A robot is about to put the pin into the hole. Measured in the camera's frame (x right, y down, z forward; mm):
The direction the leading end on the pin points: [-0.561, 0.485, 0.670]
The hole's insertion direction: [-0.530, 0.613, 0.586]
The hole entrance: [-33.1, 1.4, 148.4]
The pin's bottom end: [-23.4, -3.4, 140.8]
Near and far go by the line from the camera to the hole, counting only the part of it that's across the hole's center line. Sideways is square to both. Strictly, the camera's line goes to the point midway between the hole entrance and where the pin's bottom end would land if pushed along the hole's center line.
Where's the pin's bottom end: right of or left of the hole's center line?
right
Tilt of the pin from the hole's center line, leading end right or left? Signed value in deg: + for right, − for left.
-5
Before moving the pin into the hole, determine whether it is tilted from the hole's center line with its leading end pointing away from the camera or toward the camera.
away
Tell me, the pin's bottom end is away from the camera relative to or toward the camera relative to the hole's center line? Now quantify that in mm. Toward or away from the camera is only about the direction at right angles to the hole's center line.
toward, 1 mm
